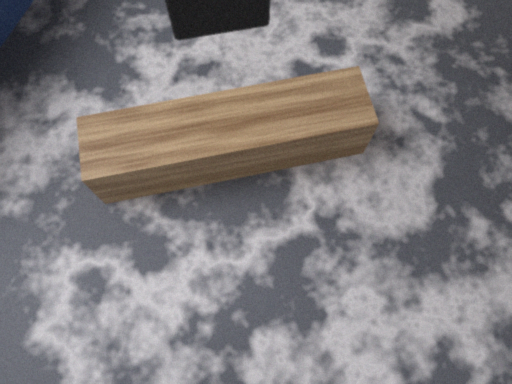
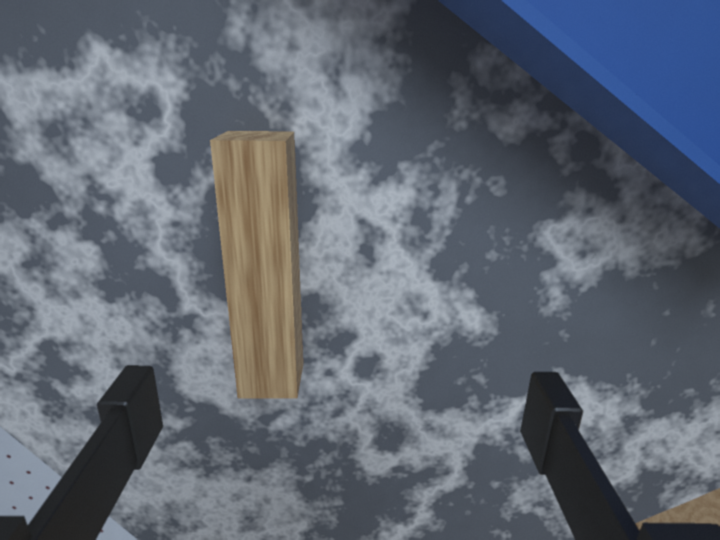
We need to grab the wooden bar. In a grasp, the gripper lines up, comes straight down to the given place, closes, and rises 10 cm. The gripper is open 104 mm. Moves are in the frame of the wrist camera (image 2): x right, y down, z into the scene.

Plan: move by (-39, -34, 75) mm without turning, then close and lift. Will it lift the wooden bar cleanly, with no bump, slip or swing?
Yes
